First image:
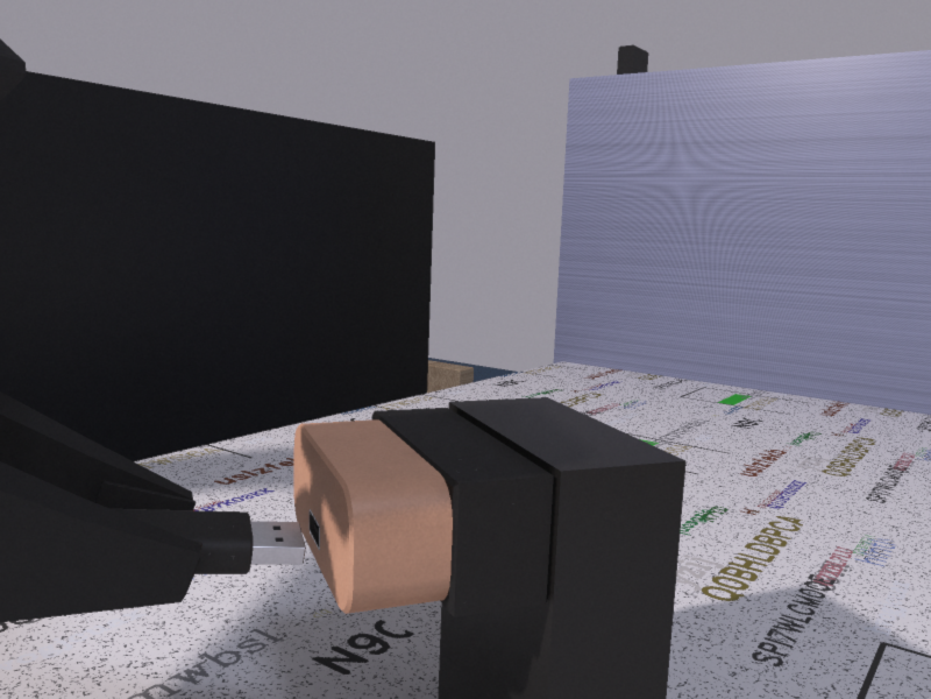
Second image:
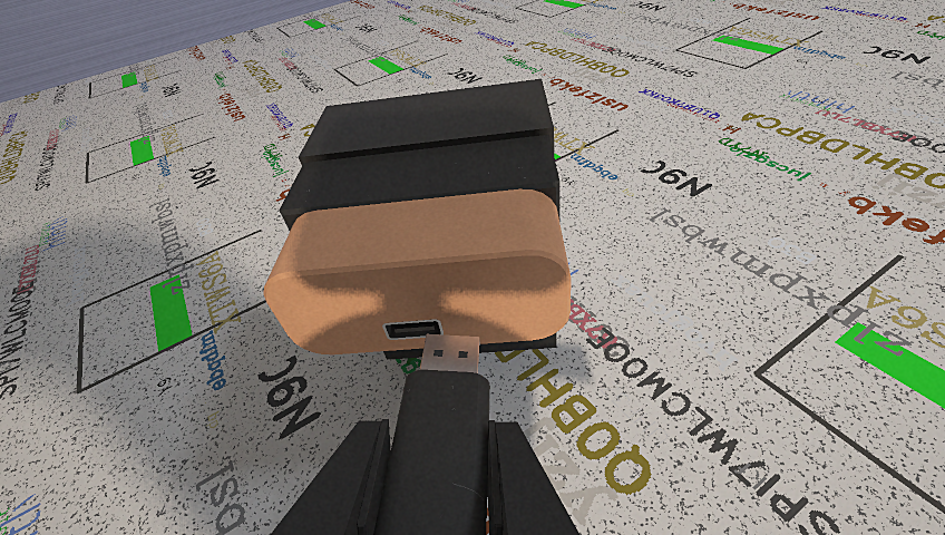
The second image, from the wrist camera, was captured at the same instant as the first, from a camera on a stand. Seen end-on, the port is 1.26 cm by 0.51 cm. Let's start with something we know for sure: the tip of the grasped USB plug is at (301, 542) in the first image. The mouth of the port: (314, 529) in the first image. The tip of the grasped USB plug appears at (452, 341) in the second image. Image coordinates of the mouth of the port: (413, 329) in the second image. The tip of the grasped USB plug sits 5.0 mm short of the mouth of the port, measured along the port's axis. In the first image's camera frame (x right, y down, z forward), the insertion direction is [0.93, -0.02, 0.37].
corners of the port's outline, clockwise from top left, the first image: (309, 510), (319, 528), (319, 548), (309, 529)
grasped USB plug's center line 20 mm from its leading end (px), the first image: (212, 541)
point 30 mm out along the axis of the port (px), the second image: (397, 454)
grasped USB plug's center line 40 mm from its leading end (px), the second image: (431, 528)
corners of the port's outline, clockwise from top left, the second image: (384, 324), (437, 320), (441, 334), (390, 338)
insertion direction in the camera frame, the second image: [0.01, -0.69, 0.73]
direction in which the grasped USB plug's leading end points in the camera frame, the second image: [0.05, -0.60, 0.80]
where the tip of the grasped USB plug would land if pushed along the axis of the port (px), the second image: (453, 324)
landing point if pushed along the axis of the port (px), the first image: (322, 540)
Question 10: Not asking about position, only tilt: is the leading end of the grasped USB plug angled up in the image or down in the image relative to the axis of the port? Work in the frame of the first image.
down
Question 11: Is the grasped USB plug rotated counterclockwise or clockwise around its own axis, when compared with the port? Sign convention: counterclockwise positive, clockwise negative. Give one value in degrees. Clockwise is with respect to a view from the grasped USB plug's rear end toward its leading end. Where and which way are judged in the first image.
-9
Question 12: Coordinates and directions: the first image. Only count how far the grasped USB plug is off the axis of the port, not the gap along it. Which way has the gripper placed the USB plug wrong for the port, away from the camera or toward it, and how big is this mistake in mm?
Toward the camera, 9.4 mm.
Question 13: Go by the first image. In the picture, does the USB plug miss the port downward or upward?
It misses downward in the picture.
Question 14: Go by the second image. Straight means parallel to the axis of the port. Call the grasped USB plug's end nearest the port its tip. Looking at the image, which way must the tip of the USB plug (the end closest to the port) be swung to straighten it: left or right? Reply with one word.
left
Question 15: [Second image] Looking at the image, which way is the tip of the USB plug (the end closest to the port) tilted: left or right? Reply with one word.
right
